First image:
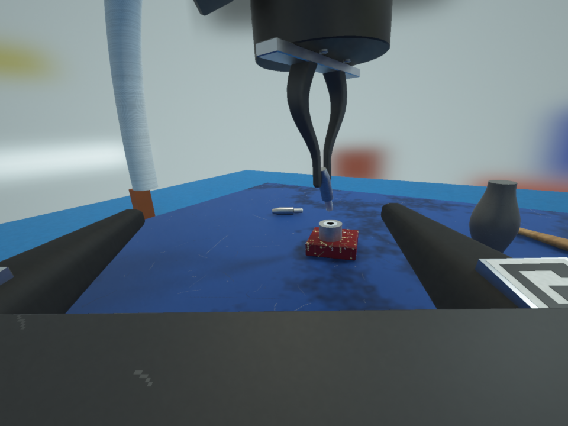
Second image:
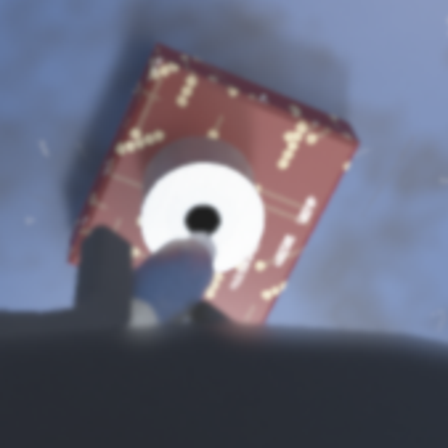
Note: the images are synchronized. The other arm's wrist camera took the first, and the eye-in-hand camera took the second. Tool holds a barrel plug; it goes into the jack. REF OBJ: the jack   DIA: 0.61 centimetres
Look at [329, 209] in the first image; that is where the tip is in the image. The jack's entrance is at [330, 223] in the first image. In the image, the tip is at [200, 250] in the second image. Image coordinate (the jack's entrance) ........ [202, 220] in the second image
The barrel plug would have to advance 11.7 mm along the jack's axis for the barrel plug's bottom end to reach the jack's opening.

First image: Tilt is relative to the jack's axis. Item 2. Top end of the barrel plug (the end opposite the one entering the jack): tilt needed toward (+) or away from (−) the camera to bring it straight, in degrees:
-19°
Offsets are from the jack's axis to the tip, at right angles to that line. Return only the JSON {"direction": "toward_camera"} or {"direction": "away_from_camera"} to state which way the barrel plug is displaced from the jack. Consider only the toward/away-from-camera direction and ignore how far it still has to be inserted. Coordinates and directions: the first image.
{"direction": "toward_camera"}
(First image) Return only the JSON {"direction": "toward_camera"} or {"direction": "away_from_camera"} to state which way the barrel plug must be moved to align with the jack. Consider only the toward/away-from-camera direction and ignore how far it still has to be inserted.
{"direction": "away_from_camera"}
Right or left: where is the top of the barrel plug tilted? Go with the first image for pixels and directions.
left
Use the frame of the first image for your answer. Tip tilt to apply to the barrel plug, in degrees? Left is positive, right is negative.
+9°
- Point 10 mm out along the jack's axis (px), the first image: [330, 211]
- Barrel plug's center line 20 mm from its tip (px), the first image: [325, 188]
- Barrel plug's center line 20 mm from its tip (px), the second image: [167, 286]
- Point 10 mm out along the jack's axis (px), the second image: [206, 250]
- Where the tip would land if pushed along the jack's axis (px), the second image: [196, 215]
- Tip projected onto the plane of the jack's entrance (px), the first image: [329, 224]
